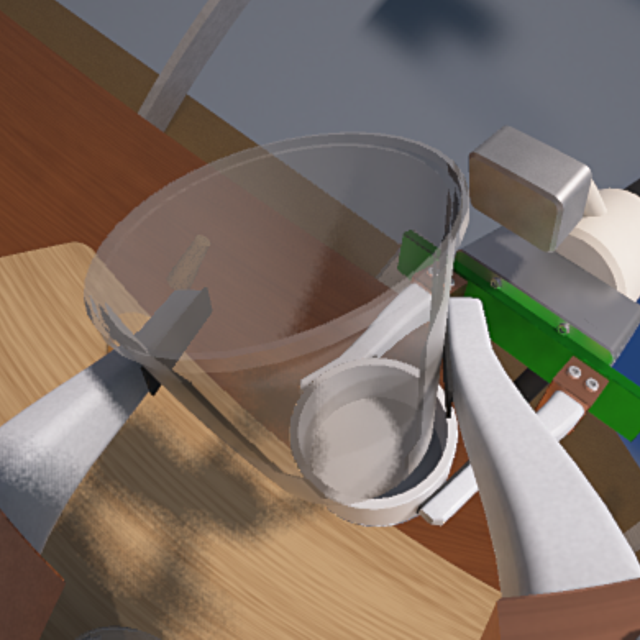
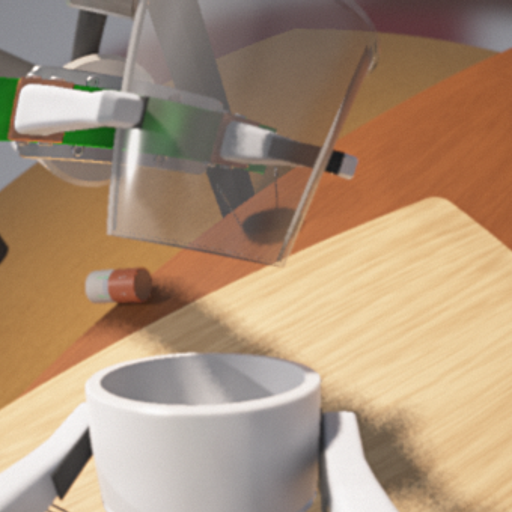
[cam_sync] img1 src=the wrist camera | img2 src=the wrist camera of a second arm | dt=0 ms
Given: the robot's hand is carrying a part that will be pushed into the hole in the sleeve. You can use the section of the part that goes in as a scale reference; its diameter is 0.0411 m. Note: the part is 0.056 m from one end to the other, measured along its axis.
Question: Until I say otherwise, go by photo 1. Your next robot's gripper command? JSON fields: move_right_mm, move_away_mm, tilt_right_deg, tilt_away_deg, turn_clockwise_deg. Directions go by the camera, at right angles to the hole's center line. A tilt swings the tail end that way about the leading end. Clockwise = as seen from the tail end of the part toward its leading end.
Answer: {"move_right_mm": 7.3, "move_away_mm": 9.4, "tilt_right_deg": 5, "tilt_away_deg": -11, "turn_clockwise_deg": 0}

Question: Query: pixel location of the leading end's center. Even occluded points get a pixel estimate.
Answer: (342, 423)

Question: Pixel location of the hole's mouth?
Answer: (372, 427)

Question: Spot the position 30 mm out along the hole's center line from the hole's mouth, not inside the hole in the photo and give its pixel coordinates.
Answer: (365, 376)

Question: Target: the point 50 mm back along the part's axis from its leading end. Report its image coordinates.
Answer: (274, 241)

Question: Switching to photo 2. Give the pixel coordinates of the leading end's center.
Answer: (195, 249)

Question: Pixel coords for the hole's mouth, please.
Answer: (203, 374)

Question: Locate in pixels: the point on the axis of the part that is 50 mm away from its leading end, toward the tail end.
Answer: (248, 52)

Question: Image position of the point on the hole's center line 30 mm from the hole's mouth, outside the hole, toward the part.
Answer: (202, 227)

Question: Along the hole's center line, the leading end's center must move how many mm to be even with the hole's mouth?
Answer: 26.2 mm

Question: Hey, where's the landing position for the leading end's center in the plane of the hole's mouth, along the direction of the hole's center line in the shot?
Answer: (196, 362)

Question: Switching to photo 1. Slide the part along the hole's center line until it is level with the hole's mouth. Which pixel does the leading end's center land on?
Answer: (353, 461)

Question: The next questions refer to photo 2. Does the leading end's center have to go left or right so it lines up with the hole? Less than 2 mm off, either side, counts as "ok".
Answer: ok

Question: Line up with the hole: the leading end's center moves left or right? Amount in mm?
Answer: right, 1.3 mm

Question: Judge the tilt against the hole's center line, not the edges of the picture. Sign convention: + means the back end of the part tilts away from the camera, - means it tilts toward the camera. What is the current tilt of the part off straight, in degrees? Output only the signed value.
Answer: -4.0

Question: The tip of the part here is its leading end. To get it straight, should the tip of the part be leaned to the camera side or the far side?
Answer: Lean it 4.0° to the camera side.

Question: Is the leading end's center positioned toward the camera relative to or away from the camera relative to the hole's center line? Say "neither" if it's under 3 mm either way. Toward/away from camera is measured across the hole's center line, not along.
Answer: away

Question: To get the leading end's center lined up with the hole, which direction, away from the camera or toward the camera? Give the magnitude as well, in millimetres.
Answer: toward, 11.8 mm
